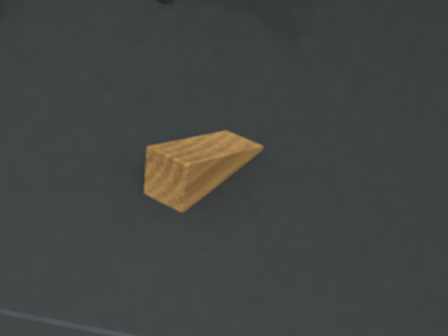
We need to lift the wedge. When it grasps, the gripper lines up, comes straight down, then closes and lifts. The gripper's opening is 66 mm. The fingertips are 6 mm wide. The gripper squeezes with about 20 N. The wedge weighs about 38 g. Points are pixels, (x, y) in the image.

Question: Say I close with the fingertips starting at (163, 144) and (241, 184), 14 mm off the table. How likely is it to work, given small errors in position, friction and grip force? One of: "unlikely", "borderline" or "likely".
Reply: likely
